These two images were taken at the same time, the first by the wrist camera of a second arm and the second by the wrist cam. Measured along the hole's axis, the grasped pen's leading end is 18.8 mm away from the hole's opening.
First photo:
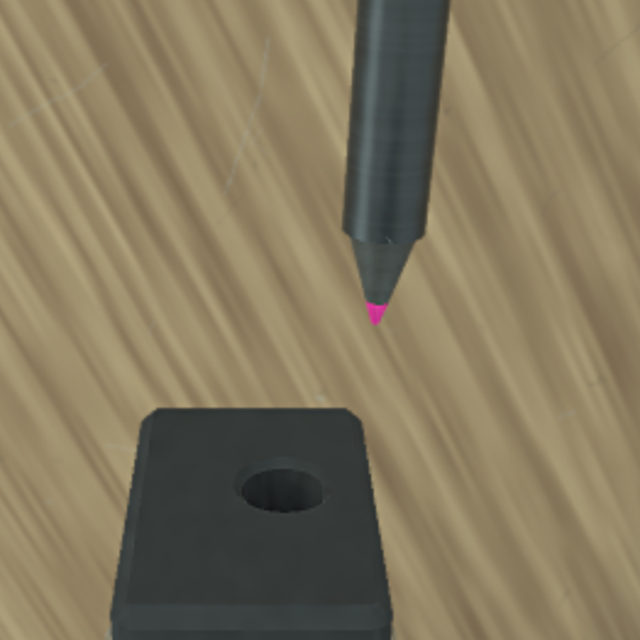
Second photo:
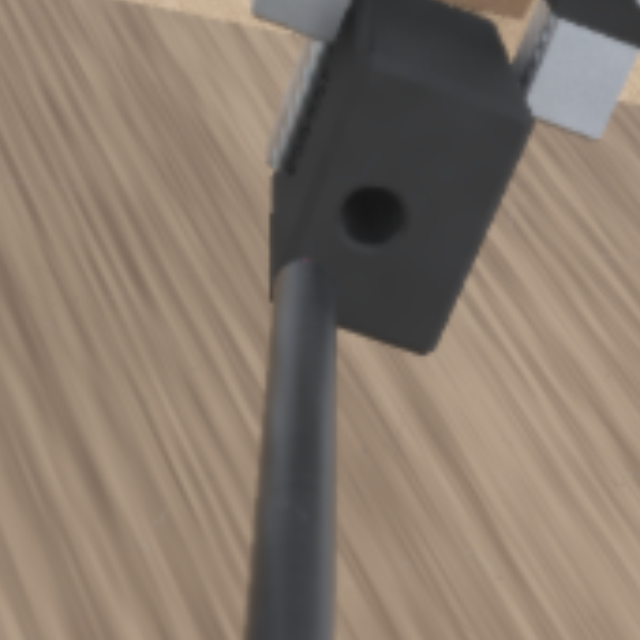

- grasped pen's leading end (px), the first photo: (375, 322)
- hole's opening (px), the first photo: (283, 483)
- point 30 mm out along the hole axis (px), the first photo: (287, 233)
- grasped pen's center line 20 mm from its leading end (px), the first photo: (391, 137)
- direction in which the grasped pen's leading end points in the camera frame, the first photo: [-0.03, 0.86, 0.52]
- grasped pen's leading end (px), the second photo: (307, 260)
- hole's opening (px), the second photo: (372, 218)
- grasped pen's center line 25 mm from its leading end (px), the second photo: (303, 333)
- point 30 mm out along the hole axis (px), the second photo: (381, 296)
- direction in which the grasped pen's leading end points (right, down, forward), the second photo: [0.01, -0.46, 0.89]
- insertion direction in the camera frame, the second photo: [-0.02, -0.46, 0.89]
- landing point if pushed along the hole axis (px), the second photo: (305, 214)
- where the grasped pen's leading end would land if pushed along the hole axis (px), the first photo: (366, 470)
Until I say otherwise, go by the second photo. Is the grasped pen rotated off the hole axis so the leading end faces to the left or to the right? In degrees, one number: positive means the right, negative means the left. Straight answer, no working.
2
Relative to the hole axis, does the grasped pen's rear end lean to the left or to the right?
left
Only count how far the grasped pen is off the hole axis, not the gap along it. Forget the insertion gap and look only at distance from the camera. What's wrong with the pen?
Too close to the camera.
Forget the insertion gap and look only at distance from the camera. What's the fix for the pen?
Move it away from the camera.
